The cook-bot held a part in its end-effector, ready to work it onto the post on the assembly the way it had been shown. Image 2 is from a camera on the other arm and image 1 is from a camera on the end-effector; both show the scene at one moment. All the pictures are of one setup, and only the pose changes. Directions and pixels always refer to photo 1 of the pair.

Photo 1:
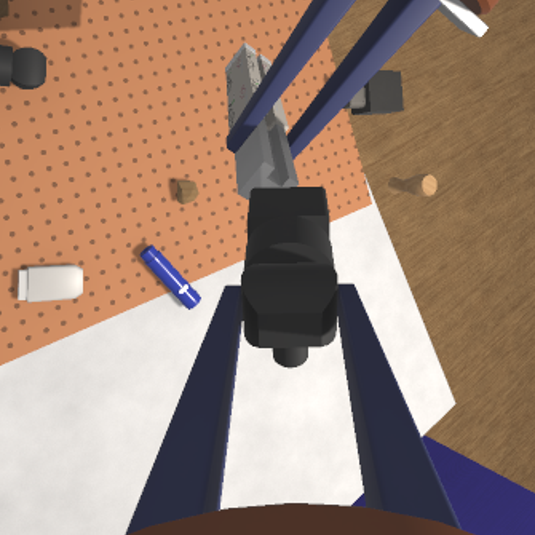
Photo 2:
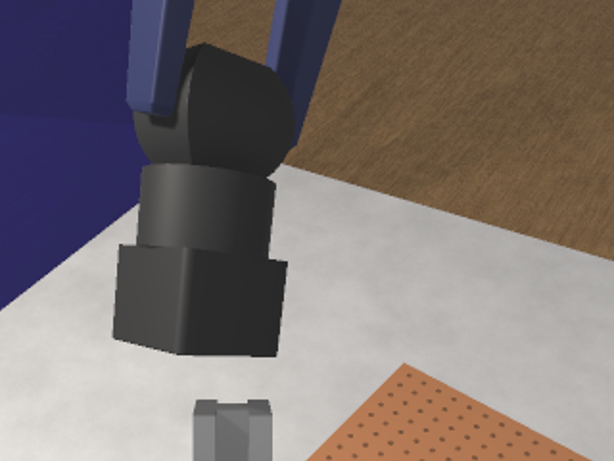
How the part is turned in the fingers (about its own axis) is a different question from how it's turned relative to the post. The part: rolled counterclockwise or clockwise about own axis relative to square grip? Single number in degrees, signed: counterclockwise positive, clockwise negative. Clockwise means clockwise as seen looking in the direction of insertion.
0

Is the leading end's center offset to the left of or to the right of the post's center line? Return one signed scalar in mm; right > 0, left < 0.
5

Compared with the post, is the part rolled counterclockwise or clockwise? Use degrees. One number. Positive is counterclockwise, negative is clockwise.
39

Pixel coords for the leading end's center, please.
(288, 219)

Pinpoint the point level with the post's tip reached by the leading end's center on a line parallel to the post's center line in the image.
(284, 201)

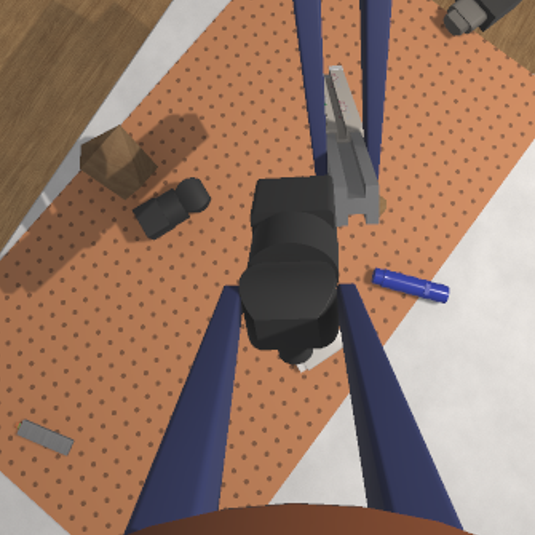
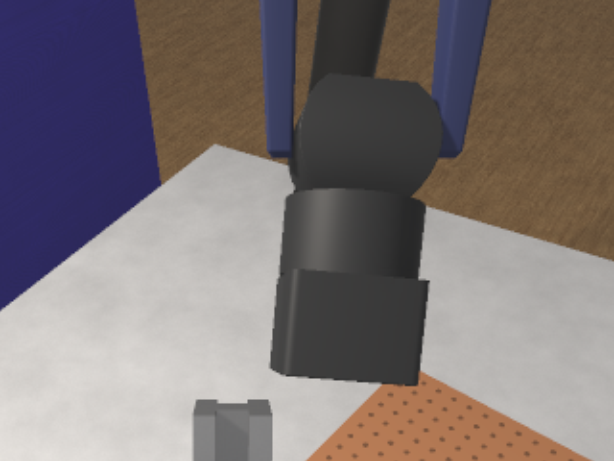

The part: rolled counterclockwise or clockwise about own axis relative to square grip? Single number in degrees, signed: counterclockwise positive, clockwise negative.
5

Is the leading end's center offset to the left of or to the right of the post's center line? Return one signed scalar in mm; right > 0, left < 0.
-23

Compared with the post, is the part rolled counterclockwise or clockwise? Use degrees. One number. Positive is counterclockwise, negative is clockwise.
2

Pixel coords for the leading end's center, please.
(297, 207)

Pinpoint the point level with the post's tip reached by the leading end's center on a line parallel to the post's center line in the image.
(296, 197)

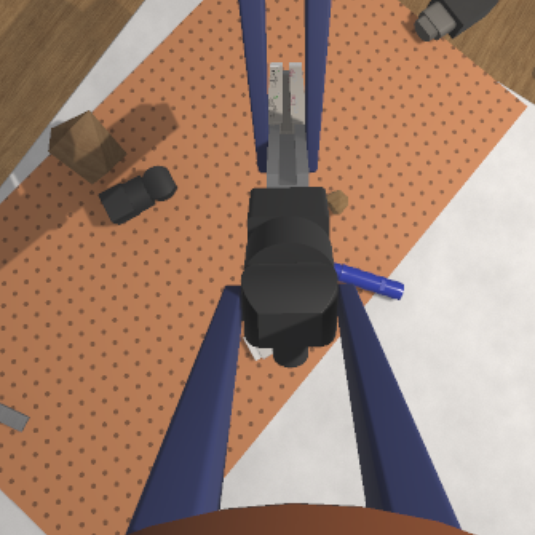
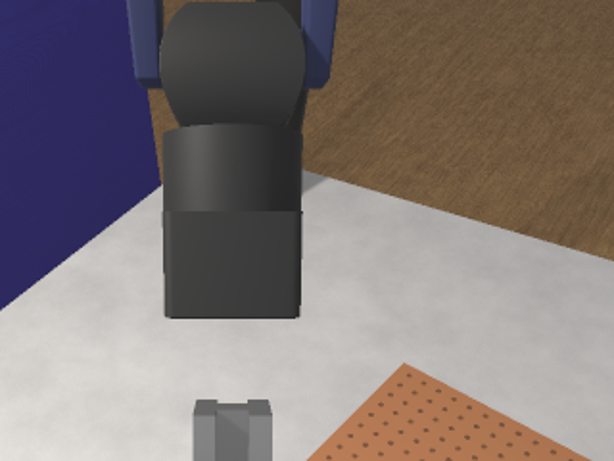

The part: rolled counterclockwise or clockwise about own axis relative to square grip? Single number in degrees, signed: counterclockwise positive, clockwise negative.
0

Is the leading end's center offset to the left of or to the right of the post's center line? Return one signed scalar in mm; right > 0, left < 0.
0

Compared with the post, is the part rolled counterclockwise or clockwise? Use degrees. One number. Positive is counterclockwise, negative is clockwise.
0

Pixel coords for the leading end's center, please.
(288, 219)

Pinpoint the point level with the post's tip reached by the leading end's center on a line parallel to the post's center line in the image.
(288, 192)

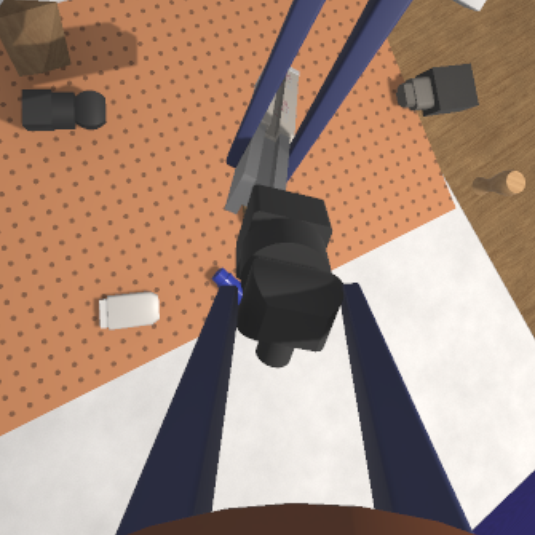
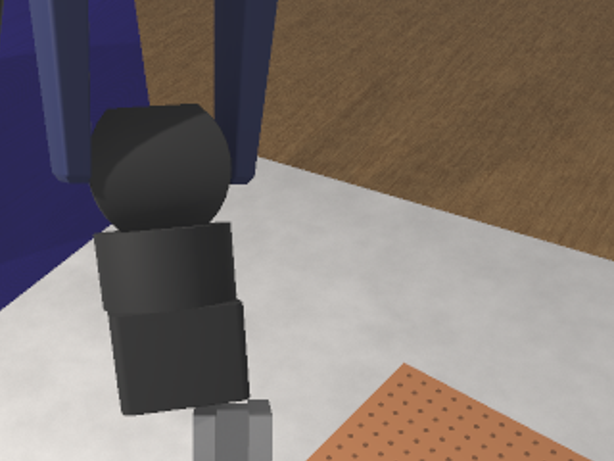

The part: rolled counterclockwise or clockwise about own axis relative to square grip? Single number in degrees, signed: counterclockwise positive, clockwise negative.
-17

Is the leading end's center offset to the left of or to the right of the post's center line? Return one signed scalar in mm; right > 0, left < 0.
11

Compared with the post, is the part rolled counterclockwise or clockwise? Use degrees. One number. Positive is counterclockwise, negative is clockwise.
11

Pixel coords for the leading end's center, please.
(279, 223)

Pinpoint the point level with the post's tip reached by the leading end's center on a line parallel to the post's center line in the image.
(280, 219)
